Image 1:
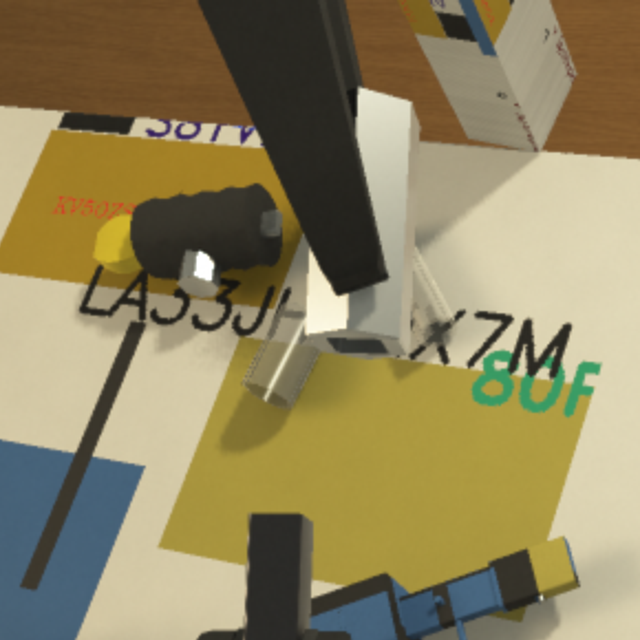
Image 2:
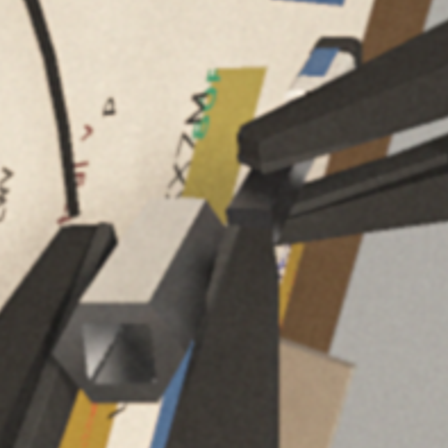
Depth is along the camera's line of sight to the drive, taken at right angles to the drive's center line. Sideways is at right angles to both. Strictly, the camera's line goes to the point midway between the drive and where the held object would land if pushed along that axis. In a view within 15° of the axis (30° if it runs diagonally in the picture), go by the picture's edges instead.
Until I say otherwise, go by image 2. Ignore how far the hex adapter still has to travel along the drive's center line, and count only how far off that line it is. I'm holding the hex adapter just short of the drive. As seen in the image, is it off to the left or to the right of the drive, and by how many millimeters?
To the left, 6.6 mm
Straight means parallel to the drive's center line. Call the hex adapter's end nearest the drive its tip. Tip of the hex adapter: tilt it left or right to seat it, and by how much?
Right by 2°
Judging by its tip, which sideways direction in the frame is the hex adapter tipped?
Left
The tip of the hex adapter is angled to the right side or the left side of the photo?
It is angled to the left side.
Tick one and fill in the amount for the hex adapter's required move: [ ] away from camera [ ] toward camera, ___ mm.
Away from camera, 5.1 mm
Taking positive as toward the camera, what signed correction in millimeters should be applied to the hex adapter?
-5.1 mm
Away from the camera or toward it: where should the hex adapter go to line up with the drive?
Away from it
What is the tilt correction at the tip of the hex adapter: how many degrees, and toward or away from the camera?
3° toward the camera
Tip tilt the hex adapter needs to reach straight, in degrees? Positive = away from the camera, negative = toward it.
-3°
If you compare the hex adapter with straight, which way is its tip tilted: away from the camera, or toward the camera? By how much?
Away from the camera, 3 degrees
